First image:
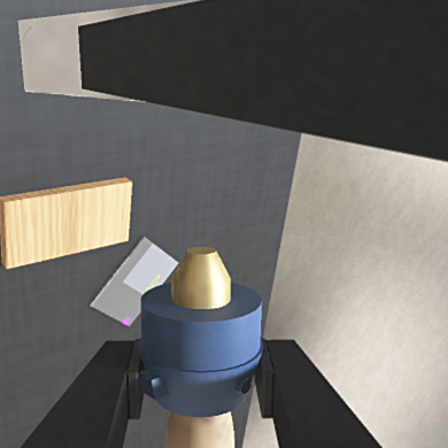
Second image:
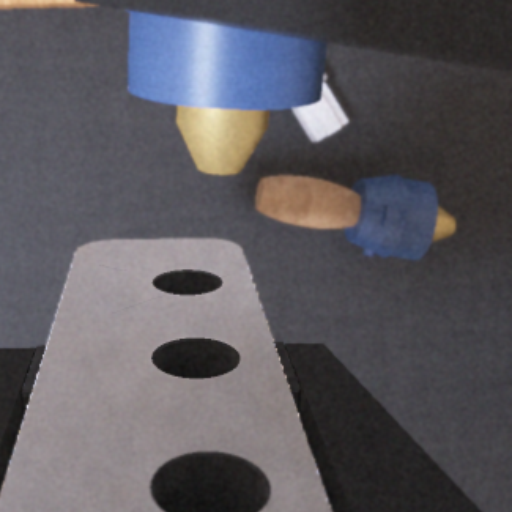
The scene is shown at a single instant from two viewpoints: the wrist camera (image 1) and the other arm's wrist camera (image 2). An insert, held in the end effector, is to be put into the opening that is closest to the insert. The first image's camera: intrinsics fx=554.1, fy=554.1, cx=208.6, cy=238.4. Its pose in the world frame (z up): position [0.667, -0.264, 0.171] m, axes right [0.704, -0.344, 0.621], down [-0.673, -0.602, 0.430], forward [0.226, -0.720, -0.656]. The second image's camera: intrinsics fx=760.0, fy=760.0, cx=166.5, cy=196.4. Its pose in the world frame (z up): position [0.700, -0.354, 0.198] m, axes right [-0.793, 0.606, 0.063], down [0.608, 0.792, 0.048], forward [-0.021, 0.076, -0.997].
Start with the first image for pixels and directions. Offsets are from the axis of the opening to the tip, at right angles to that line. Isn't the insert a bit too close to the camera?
Yes

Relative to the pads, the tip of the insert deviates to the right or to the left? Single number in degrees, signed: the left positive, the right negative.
-0.6

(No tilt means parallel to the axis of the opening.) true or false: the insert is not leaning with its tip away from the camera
false

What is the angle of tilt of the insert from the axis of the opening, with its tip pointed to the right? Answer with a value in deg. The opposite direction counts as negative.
0.5

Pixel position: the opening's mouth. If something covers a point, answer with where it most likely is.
[200, 99]

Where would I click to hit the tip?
[201, 250]

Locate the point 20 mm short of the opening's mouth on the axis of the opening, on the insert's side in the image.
[201, 201]

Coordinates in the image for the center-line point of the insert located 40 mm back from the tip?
[200, 428]

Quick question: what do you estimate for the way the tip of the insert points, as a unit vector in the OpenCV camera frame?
[0.01, -0.97, -0.24]

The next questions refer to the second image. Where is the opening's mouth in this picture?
[195, 357]

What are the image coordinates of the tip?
[219, 168]

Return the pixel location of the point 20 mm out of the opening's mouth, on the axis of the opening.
[195, 226]

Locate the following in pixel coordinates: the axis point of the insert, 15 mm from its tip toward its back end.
[226, 53]

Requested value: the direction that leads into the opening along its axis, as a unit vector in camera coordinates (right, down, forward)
[0.01, 0.97, 0.26]

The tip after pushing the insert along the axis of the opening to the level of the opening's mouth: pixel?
[218, 367]

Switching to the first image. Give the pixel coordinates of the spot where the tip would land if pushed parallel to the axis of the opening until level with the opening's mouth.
[201, 101]

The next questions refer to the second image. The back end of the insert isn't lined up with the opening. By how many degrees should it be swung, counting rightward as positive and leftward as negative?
-2.9°

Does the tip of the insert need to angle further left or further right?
Further right

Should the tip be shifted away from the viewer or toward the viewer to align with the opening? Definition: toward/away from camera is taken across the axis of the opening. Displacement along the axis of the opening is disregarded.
Away

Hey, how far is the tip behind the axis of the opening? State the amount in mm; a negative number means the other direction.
-3

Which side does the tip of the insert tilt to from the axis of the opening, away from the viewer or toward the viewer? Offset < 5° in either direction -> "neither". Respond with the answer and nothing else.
neither

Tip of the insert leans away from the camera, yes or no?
Yes
